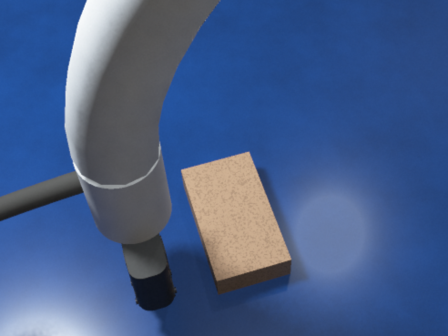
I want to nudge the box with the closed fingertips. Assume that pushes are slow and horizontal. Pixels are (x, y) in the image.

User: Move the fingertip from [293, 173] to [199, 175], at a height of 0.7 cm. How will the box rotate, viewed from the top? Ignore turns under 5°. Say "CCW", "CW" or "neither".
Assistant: CCW
